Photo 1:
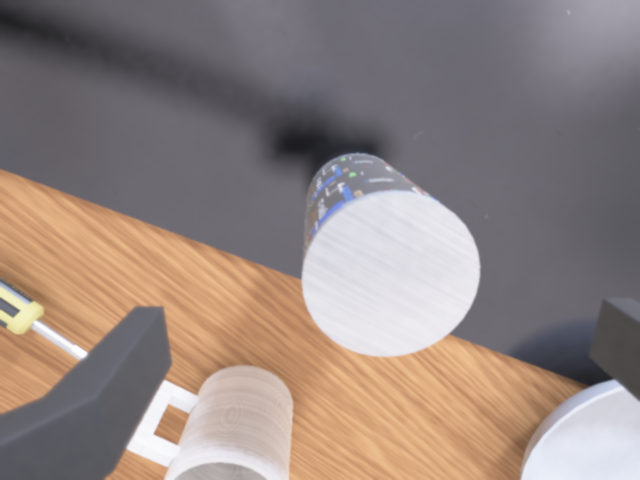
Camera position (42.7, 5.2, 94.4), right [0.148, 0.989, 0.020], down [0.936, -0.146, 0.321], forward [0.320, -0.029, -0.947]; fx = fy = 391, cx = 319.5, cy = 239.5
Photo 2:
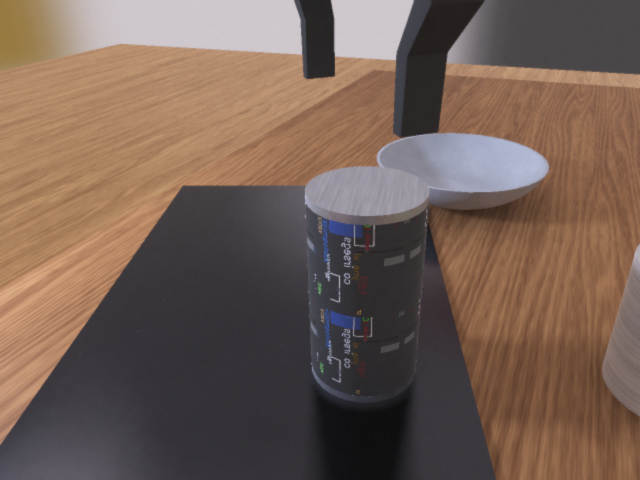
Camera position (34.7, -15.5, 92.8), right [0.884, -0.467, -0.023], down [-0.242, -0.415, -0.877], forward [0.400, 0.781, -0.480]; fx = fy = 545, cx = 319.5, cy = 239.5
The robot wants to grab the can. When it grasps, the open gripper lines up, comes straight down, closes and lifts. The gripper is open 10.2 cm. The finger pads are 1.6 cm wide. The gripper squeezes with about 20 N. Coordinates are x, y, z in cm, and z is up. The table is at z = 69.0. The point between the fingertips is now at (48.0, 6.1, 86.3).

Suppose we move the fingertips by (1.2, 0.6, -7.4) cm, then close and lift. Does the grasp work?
Yes.

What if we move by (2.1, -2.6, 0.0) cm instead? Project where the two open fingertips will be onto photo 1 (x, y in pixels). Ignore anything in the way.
(89, 421) and (486, 412)

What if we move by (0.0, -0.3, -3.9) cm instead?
(199, 271) and (505, 267)
